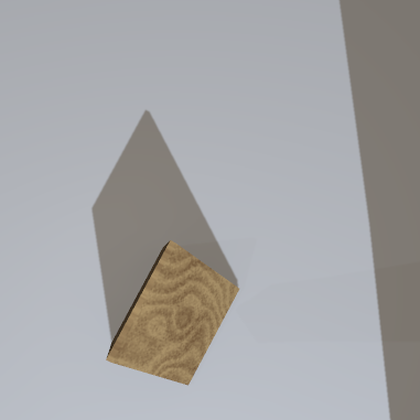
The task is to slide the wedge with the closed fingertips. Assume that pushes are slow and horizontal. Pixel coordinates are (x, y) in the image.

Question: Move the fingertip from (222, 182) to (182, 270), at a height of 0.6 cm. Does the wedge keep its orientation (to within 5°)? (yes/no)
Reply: yes
